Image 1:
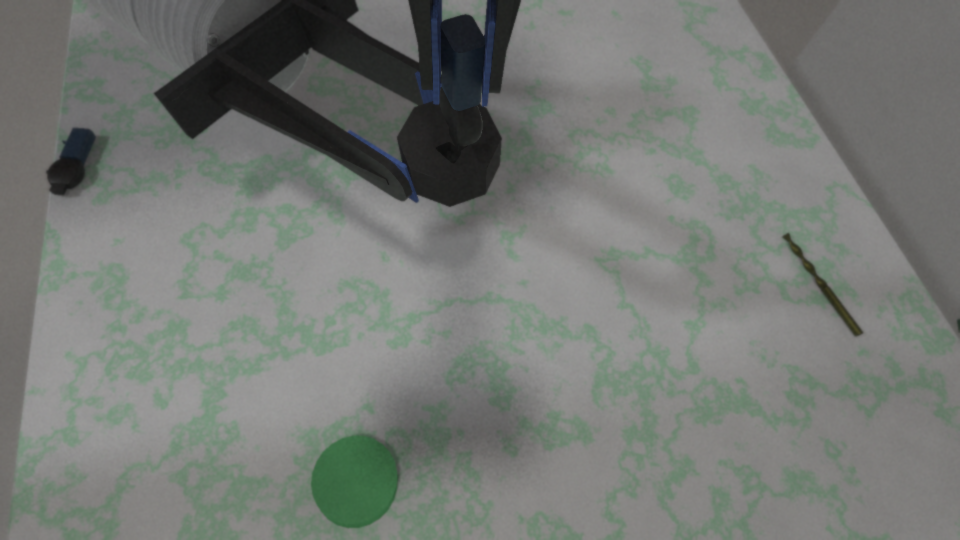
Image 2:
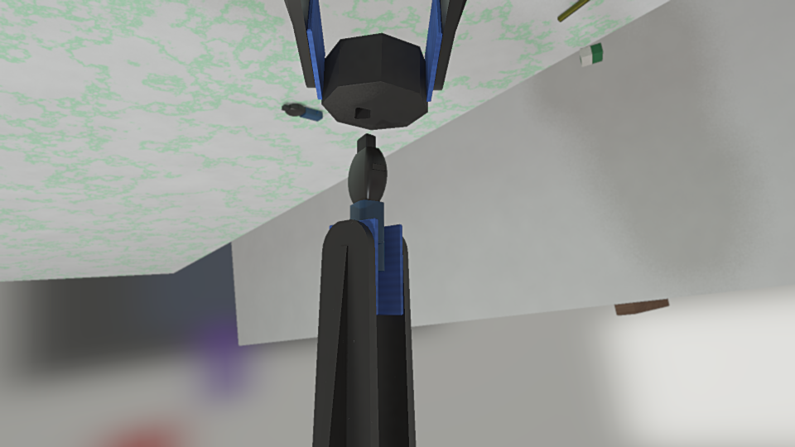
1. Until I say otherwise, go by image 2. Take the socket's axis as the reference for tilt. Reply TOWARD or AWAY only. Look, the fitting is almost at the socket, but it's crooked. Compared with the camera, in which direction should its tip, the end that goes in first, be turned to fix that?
AWAY

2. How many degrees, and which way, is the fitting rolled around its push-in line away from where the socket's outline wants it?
21° clockwise.

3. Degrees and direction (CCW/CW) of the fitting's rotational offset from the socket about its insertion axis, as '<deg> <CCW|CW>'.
21 CW

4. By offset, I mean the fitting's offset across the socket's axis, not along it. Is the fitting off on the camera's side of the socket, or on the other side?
the other side

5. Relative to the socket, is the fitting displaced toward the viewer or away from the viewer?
Away from the viewer

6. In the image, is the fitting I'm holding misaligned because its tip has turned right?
No

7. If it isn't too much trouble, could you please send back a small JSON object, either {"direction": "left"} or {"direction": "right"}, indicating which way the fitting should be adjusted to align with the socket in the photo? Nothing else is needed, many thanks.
{"direction": "left"}
